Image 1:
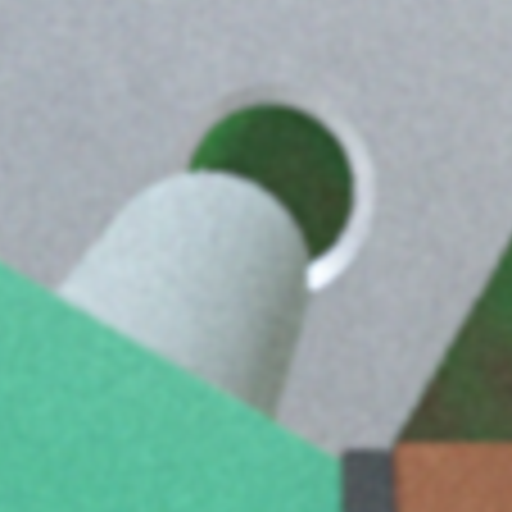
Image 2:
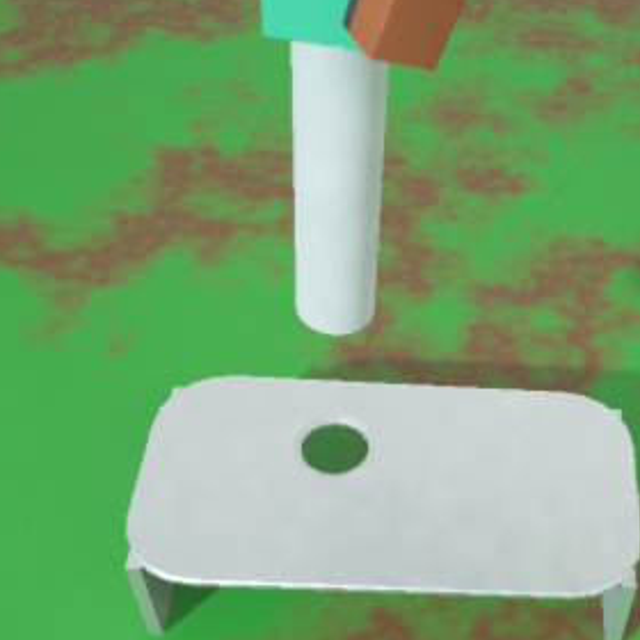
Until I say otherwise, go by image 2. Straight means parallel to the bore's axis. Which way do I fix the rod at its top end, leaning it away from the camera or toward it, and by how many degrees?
Away from the camera, 1.8°
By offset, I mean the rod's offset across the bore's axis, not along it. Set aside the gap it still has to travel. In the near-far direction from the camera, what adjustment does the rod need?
Move it farther from the camera.
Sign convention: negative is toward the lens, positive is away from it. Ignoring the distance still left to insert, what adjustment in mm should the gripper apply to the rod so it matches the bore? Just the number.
2.7
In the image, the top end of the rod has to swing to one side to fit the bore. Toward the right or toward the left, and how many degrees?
Toward the left, 4.0°
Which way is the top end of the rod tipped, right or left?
It's tipped right.
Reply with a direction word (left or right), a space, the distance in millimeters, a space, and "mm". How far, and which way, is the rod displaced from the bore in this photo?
right 2.5 mm
